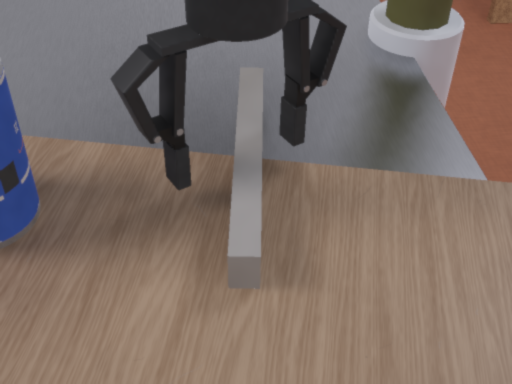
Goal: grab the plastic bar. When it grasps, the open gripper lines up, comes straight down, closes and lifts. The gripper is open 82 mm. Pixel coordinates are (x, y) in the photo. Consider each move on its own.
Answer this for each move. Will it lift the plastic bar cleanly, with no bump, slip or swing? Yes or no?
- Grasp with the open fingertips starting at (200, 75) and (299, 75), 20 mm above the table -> Yes
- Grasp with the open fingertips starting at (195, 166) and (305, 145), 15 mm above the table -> Yes
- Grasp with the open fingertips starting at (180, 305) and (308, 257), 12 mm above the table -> No
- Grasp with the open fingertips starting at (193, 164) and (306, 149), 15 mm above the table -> Yes
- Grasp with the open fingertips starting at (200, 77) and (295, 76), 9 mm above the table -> No
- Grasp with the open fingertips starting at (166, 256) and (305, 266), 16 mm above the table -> Yes
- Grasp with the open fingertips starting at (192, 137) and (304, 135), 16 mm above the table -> Yes
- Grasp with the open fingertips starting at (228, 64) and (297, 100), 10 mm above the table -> No
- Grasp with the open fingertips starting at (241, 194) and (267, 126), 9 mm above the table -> No
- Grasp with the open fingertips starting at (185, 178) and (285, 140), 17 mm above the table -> Yes
